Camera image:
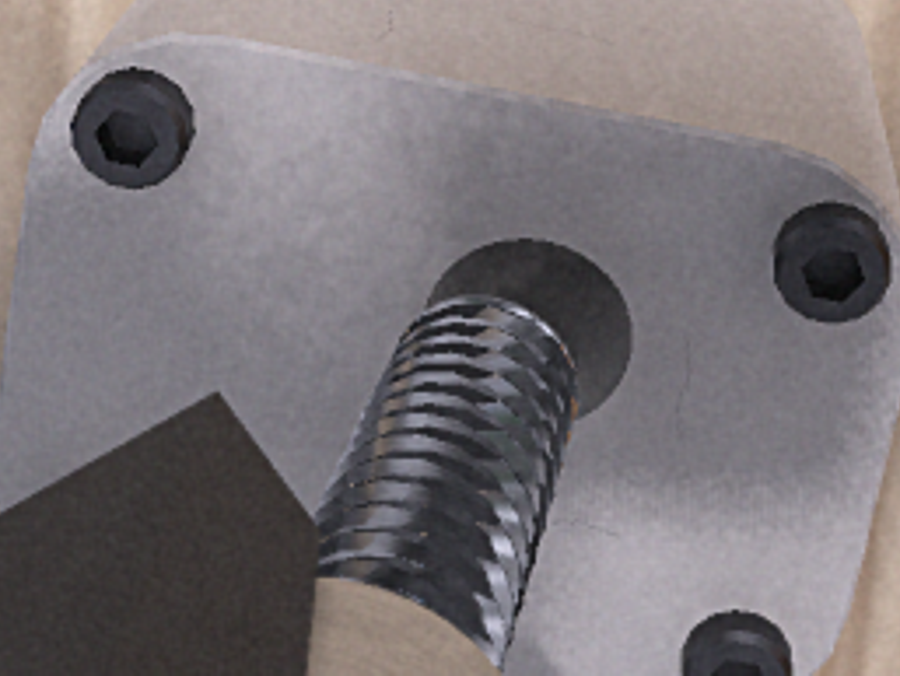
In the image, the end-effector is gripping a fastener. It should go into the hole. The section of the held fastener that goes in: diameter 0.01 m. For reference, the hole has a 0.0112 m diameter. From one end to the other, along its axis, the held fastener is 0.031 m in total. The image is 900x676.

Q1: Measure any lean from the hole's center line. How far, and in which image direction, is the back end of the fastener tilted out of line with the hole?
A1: 7° to the left
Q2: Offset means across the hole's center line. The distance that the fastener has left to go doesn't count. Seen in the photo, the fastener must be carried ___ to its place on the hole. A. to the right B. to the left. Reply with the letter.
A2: A
